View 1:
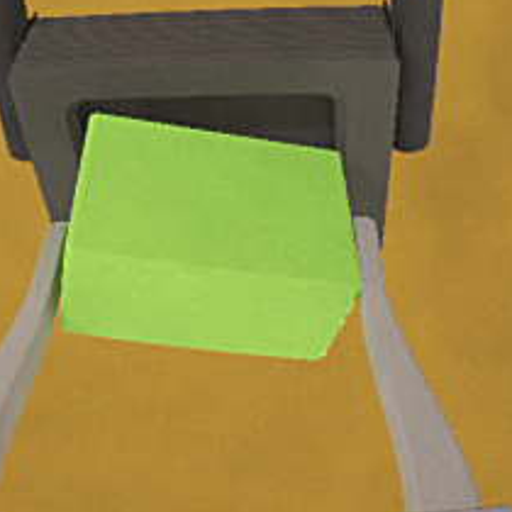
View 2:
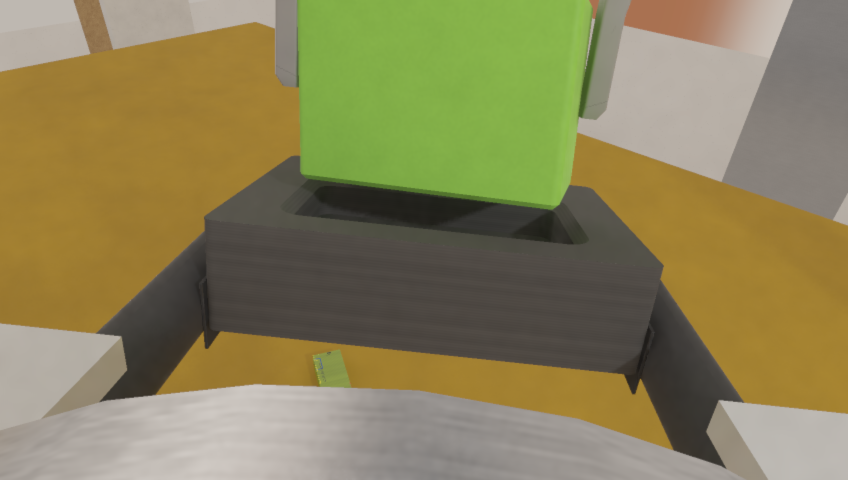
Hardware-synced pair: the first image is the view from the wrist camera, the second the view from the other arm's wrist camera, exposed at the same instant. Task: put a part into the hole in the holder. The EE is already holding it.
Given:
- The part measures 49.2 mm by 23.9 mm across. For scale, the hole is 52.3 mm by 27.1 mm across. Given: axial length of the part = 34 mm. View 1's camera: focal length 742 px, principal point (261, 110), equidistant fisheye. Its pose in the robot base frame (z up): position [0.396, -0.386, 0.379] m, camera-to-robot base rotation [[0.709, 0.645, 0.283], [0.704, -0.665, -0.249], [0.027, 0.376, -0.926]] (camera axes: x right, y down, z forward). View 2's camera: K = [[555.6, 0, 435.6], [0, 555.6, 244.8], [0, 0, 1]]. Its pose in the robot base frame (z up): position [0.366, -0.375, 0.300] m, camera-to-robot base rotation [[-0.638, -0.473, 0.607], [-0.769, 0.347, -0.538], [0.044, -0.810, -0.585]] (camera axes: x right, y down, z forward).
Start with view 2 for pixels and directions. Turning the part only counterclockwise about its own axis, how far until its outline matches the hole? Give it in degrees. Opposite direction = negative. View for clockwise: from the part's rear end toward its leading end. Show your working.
Across its leading end, its midline runs from (332, 169) to (559, 196)
Matched to the hole, that would run from (320, 175) to (558, 189)
So it's rolled about 16° clockwise
Answer: 16
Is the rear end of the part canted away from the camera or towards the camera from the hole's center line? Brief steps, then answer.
If it were straight, the part would be seen about 76° from end-on
It's seen about 78° from end-on
Its rear end leans 78 - 76 = 2° away from the camera, so its leading end points towards the camera
Answer: away
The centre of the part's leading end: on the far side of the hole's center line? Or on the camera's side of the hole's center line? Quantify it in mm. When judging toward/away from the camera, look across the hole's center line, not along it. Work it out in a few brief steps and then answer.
View 2: leading end at (439, 182), hole at (436, 205)
View 1: leading end at (207, 173), hole at (208, 156)
Let g be the gap along the axis, d the offset away from view 2's camera, and s the offset to the right in view 2
s ≈ 0.0 mm
In view 2 it looks 4.6 mm out along the axis: 0.96 g + 0.28 d = 4.6
In view 1 it looks 3.5 mm out along the axis: 0.66 g + 0.74 d + 0.12 s = 3.5
Solving: g = 4.6 mm, d = 0.6 mm
Answer: far side, 0.6 mm
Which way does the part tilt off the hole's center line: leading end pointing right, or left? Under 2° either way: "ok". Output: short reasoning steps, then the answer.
Leading end at (439, 182)
30 mm back along its center line: (448, 19)
If it were straight, that would be at (456, 20)
The difference has a component of 7.9 px left
At about 5.53 px/mm, that's 7.9 / 5.53 = 1.4 mm
Its rear end leans asin(1.4 / 30) = 3° that way, so its leading end points right
Answer: right
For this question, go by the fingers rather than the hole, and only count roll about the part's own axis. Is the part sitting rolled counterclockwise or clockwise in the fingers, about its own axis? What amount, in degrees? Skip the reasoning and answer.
clockwise, 16°
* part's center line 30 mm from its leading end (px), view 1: (205, 294)
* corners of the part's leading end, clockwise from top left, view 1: (96, 113), (335, 151), (304, 224), (86, 192)
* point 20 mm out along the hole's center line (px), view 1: (201, 227)
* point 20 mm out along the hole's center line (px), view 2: (447, 103)
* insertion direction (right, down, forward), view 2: [-0.10, 0.93, 0.34]
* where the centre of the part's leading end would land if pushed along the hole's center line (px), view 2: (436, 204)
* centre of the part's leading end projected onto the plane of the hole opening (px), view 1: (208, 158)
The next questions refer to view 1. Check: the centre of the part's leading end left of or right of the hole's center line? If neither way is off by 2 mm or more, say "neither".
neither
